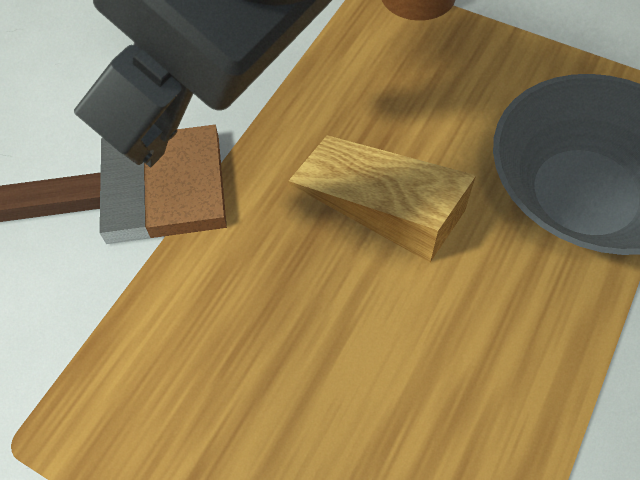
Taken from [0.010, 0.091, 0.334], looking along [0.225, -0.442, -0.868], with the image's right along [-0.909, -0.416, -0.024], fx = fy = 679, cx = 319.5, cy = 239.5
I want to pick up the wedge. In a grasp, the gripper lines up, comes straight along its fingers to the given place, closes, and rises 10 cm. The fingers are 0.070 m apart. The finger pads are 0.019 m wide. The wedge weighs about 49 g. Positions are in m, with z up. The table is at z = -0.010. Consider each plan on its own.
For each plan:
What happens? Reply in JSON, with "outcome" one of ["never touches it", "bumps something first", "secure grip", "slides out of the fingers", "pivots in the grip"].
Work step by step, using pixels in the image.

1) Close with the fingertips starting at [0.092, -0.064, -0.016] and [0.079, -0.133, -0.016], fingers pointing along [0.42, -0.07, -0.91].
Open fingertips: [318, 276] and [383, 192]
Their height above the table: -0.006 m
Way in: a finger hits the wedge at [436, 169].
Answer: {"outcome": "bumps something first"}

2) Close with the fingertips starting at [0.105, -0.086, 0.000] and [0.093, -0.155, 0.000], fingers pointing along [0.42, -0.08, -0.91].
Open fingertips: [312, 224] and [377, 143]
Their height above the table: 0.010 m
Way in: clear.
The fingers overlap it by 0.015 m from their tips.
Width at the pads: 0.043 m
Once gripped, the pads press on it about 5° from head-on.
Weight: about 49 g
Center of mass: [397, 196]
The pads can hold that.
Answer: {"outcome": "secure grip"}
